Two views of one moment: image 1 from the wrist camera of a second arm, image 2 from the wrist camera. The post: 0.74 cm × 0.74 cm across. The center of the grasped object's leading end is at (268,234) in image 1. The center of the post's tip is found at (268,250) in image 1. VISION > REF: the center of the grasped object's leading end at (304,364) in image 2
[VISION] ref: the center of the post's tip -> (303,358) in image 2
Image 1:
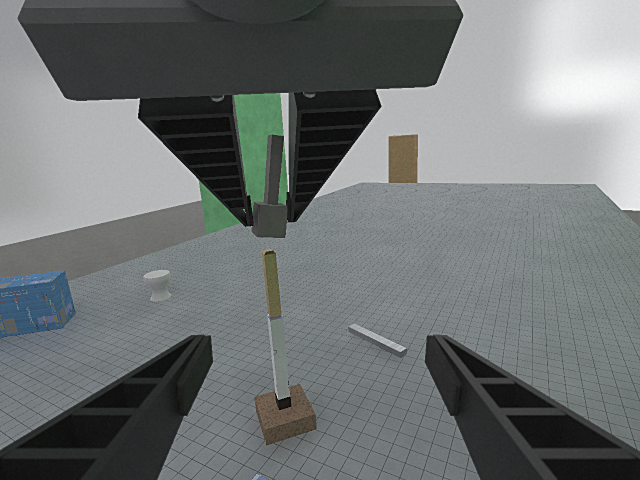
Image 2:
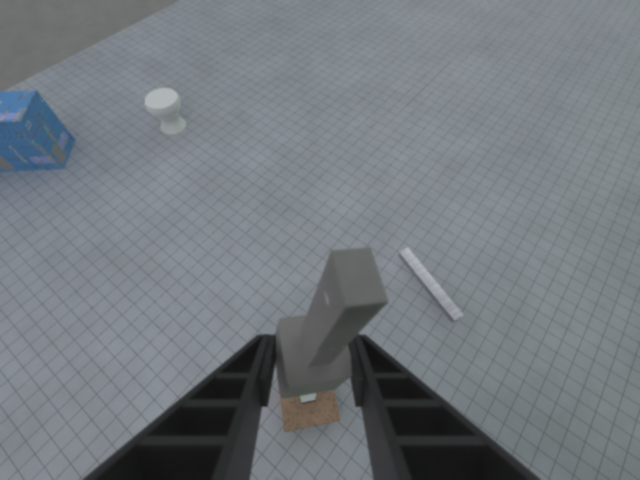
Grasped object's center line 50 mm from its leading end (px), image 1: (274,150)
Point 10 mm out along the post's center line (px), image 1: (266,234)
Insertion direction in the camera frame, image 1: [0.06, 0.96, 0.27]
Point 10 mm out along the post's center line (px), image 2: (302,351)
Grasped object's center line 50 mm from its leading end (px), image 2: (346,296)
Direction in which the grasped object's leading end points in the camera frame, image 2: [-0.17, 0.53, 0.83]
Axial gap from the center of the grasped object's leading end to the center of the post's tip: 10.8 mm
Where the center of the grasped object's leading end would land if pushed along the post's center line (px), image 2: (305,370)
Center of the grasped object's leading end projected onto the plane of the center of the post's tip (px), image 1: (269,251)
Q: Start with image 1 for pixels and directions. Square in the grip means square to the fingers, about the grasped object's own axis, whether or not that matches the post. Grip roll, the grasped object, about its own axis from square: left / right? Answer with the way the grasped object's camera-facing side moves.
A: Right
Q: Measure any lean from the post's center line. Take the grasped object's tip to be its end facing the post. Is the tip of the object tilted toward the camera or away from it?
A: toward
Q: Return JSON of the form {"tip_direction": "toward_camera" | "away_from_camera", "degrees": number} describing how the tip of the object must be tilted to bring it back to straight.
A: {"tip_direction": "away_from_camera", "degrees": 3}
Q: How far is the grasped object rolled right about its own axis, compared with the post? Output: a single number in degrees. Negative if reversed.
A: 0
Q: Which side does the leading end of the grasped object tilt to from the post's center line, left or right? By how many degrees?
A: Left, 10°
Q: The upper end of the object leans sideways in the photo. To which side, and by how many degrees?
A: Right, 10°
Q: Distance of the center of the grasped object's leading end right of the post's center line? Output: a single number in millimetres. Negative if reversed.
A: +0.7
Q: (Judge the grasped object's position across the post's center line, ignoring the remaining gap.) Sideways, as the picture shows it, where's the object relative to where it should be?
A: Too far right
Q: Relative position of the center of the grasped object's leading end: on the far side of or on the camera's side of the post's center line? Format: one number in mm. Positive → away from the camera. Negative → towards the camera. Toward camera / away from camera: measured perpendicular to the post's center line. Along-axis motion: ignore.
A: -3.8
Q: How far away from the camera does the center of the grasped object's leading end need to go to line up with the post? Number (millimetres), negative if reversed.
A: +3.8
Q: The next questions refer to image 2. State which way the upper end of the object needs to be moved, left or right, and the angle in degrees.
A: Left, 10 degrees
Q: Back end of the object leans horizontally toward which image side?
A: Right
